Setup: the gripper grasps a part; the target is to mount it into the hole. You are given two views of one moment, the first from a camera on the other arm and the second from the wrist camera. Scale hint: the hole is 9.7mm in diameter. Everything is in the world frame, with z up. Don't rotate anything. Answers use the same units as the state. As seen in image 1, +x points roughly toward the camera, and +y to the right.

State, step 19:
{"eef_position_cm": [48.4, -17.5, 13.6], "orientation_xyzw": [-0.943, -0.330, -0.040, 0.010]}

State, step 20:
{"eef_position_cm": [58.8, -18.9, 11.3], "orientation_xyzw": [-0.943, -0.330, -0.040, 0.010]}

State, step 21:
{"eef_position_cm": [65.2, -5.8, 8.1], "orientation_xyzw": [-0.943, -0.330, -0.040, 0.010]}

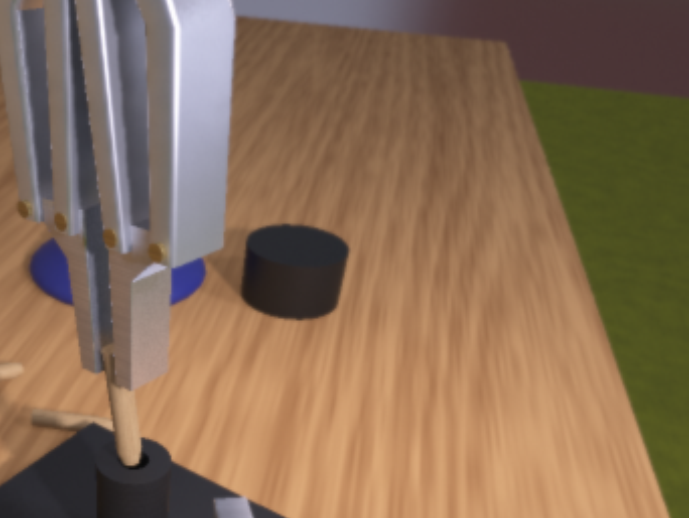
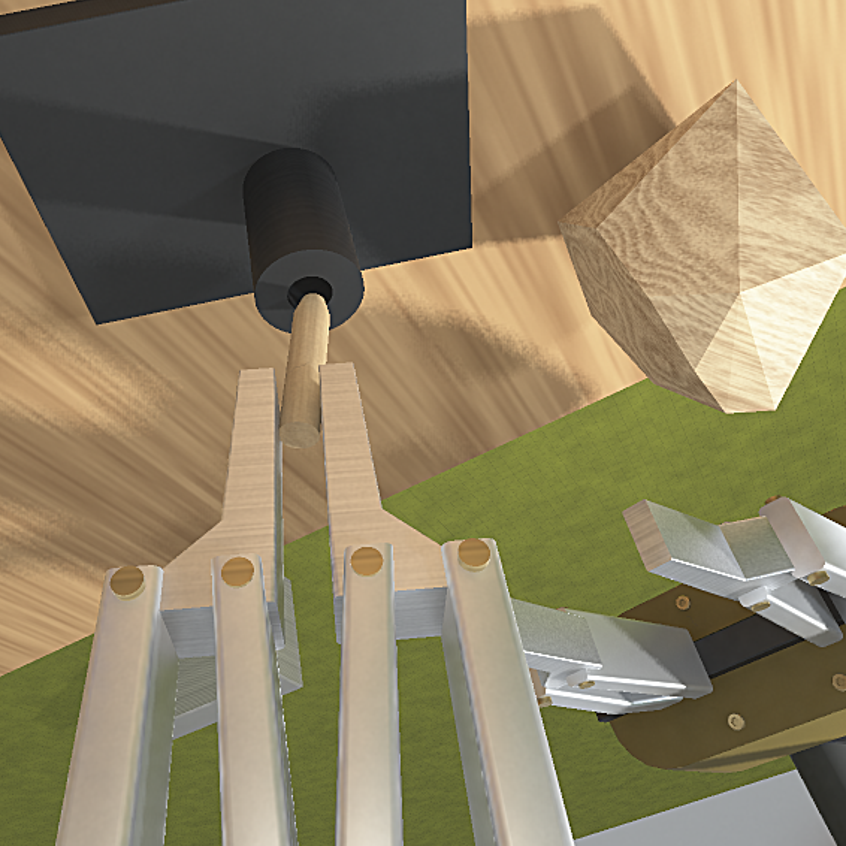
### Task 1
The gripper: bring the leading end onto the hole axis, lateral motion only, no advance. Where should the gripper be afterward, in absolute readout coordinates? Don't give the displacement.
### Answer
[65.0, -5.7, 8.1]
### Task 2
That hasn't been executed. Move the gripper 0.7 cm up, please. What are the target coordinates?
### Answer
[65.2, -5.8, 8.8]
